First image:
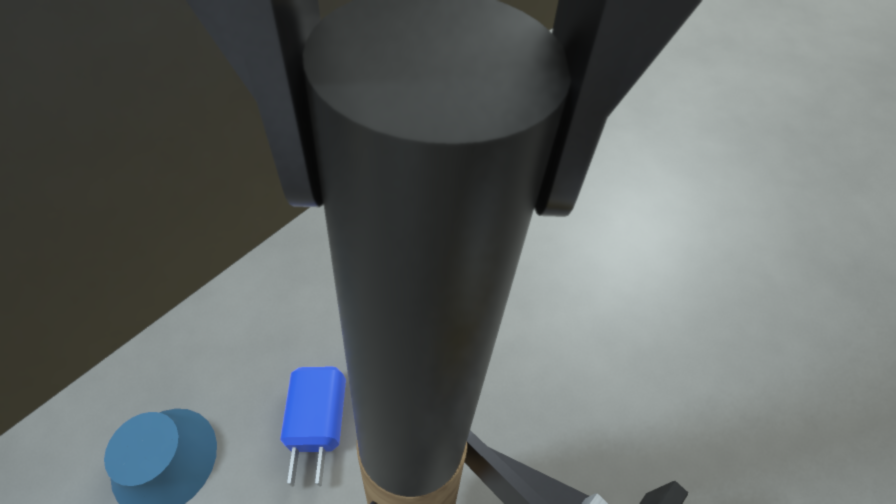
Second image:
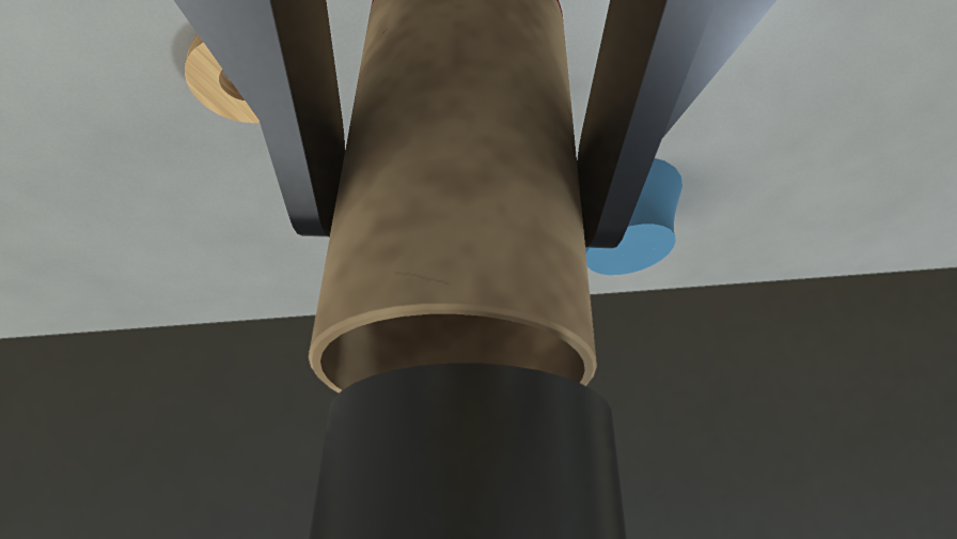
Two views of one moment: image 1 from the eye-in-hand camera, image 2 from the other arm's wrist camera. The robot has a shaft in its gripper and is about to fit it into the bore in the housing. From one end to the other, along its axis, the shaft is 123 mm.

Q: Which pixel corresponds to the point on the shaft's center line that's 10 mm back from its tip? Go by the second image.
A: (468, 521)
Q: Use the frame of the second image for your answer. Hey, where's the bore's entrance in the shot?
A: (453, 374)
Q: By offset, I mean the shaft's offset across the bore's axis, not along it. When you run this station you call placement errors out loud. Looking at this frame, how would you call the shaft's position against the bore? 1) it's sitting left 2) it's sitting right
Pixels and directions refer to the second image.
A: 2
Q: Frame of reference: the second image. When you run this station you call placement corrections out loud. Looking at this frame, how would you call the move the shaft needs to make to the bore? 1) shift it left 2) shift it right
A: 1
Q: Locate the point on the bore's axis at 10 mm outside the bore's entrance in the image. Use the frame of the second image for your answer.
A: (449, 462)
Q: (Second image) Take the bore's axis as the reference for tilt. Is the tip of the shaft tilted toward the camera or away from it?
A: away
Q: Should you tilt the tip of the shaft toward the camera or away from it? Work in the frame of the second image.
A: toward
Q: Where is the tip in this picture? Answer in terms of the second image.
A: (470, 422)
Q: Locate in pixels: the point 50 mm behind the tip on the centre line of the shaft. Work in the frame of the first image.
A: (417, 359)
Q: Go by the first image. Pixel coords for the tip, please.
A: (411, 441)
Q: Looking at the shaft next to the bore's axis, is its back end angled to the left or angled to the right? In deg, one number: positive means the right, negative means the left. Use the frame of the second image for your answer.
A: 0
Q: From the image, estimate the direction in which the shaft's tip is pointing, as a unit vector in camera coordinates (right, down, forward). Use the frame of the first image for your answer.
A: [-0.08, 0.62, 0.78]
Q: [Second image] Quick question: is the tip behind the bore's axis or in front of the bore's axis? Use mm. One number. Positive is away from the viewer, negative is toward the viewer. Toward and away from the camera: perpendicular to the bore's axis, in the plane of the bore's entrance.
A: -1.9
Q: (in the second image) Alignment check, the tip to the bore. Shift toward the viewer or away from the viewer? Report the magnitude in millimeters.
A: away, 1.9 mm
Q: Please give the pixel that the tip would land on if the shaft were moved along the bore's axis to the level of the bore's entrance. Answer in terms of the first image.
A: (411, 449)
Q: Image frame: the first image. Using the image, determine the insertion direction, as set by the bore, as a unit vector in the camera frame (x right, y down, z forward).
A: [-0.05, 0.64, 0.77]
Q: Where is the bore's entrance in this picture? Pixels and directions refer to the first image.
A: (412, 439)
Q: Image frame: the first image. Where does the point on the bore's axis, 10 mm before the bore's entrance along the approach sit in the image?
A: (412, 426)
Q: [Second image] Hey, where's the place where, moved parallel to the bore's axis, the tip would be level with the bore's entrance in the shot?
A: (471, 368)
